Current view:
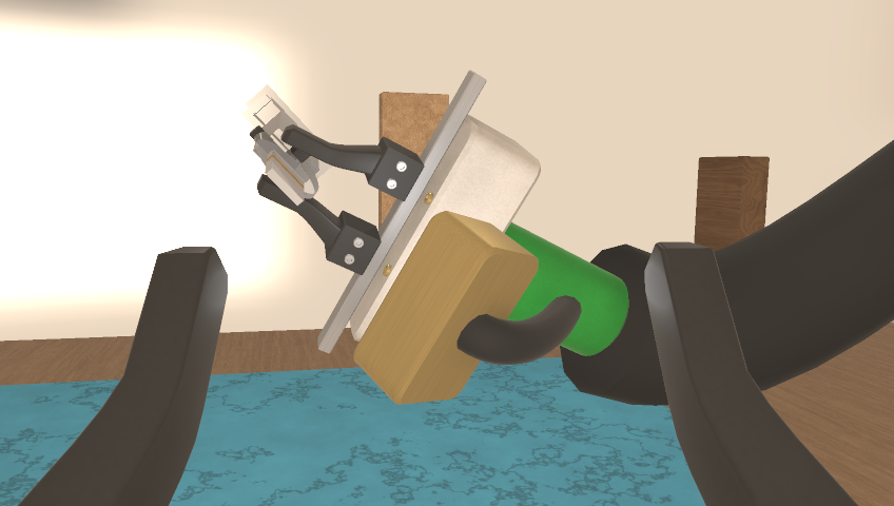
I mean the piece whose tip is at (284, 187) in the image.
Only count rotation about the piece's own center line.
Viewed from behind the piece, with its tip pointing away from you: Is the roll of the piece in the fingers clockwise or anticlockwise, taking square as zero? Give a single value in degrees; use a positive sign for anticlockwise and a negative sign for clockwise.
+21.1

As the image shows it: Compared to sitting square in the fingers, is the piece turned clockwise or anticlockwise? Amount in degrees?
21.1° clockwise

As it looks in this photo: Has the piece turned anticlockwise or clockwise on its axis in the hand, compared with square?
Clockwise
